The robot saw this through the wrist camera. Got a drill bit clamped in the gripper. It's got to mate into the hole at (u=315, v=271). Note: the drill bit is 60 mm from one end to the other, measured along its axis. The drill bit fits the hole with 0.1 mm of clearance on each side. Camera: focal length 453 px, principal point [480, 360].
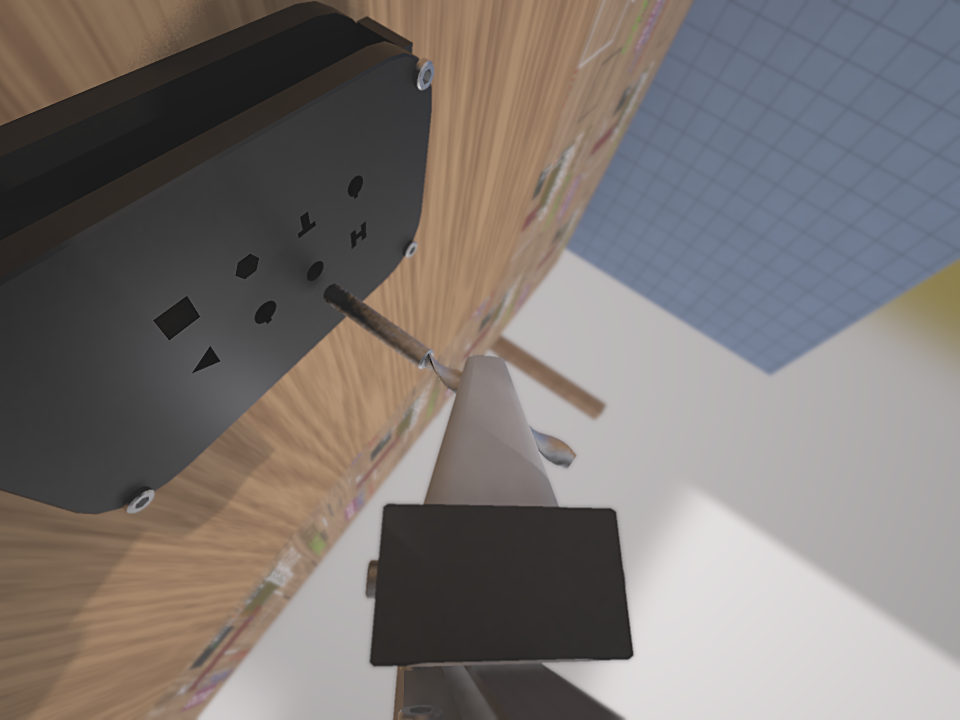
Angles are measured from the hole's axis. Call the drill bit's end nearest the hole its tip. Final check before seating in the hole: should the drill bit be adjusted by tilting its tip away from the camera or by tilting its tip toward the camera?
It should be adjusted by tilting its tip 9° toward the camera.
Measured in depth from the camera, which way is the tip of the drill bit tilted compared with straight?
Away from the camera
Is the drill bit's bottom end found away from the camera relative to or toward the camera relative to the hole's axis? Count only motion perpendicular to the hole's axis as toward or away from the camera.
away
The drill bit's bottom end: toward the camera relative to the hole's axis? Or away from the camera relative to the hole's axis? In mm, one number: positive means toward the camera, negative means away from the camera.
-6
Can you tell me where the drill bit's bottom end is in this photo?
[330, 291]
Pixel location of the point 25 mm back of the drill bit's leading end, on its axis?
[419, 355]
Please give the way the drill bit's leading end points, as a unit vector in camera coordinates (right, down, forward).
[-0.80, -0.54, 0.28]
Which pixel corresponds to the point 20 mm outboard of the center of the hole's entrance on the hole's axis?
[395, 325]
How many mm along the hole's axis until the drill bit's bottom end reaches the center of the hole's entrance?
2 mm
